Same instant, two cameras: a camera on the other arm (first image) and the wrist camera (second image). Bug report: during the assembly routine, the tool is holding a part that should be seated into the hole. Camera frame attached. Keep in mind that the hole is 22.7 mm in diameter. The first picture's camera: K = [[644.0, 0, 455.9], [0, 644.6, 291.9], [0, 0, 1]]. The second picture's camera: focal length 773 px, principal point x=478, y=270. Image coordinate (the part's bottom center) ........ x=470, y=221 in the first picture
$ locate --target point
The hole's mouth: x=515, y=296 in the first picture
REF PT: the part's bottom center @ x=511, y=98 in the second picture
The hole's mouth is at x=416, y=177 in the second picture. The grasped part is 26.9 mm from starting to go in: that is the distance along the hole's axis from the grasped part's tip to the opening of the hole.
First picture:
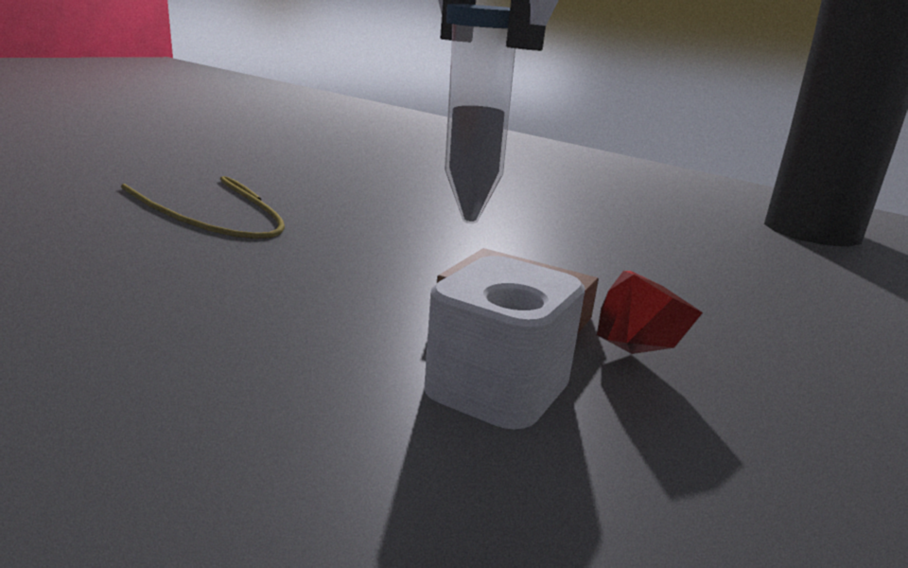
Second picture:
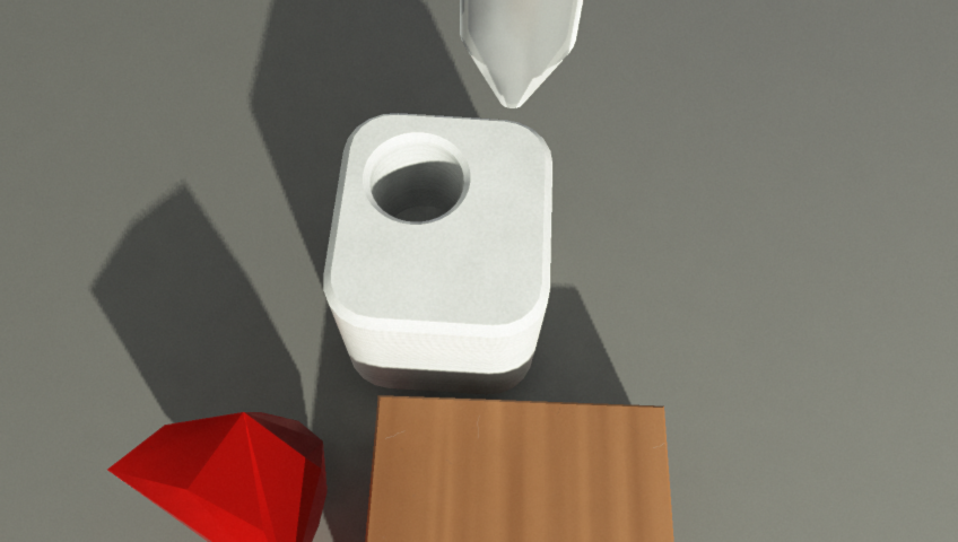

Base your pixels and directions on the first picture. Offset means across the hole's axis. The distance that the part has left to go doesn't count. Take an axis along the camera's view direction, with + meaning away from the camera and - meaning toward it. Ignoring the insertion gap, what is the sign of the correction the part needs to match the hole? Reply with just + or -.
-

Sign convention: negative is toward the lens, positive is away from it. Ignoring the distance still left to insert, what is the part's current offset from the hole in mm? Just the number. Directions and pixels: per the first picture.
5.1

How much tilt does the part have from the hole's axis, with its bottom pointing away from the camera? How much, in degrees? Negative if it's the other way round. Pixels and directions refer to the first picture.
2.2

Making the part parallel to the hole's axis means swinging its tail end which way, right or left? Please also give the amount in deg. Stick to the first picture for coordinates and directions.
Right, 0.7°

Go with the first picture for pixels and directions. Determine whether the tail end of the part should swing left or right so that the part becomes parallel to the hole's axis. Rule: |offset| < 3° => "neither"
neither

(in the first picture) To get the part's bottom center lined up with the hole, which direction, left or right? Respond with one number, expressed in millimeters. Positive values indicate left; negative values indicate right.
-20.7

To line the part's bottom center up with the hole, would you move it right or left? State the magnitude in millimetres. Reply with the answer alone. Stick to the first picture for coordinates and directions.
Right, 20.7 mm
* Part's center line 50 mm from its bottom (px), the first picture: x=480, y=86
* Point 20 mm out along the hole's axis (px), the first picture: x=521, y=248
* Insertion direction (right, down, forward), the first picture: [-0.08, 0.91, 0.41]
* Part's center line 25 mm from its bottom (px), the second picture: x=519, y=7
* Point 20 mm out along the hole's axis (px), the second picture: x=412, y=127
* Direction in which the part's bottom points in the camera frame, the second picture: [-0.02, 0.46, 0.89]
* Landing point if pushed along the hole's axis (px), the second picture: x=505, y=167
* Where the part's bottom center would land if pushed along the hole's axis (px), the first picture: x=464, y=285
